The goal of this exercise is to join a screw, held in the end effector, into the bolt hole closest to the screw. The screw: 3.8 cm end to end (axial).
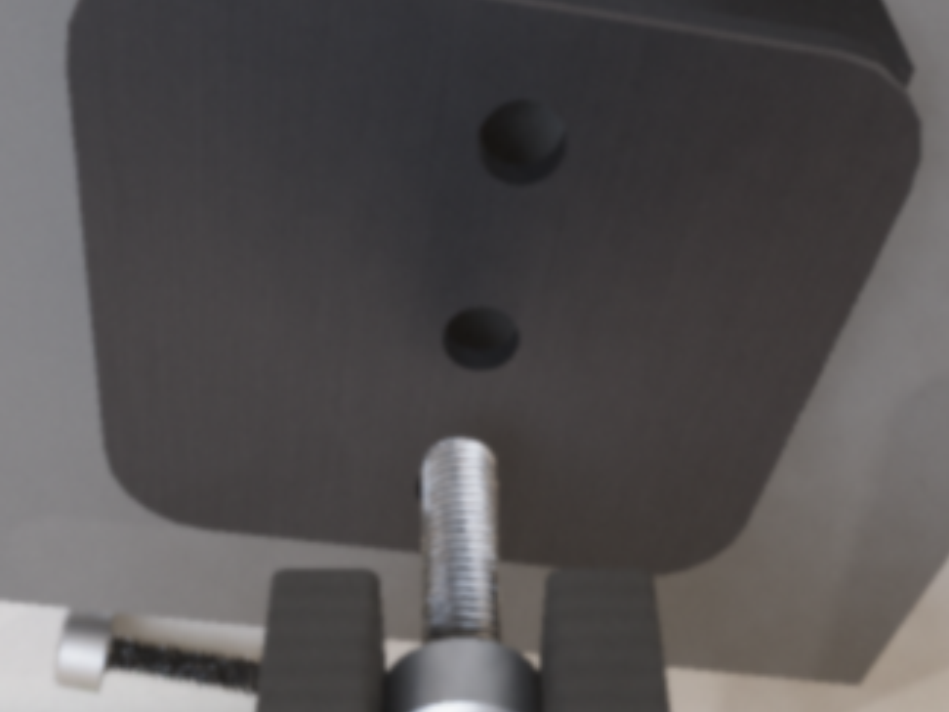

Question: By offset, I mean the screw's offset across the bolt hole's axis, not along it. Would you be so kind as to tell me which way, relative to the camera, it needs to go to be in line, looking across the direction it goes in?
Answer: Toward the camera
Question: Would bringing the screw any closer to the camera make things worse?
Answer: No
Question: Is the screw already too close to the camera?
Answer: No
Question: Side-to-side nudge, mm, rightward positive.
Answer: 2.5 mm
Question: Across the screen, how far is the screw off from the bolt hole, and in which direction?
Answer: 2.5 mm to the left
